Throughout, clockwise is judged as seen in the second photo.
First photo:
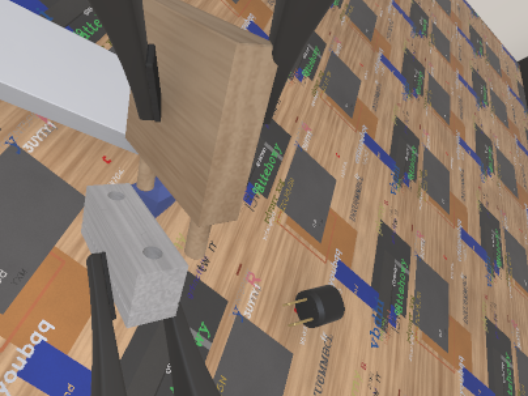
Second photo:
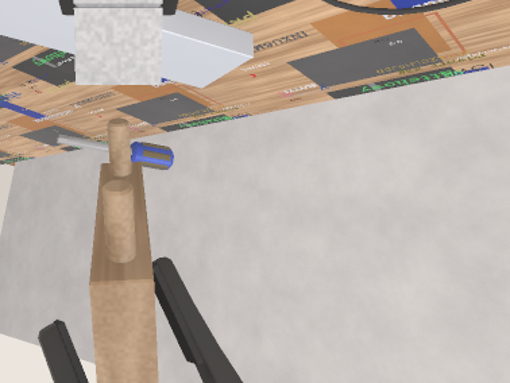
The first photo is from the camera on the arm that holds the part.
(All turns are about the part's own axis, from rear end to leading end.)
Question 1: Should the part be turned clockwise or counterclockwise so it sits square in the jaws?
Counterclockwise
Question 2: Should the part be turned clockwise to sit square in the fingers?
No
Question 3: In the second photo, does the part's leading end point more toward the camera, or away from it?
Toward
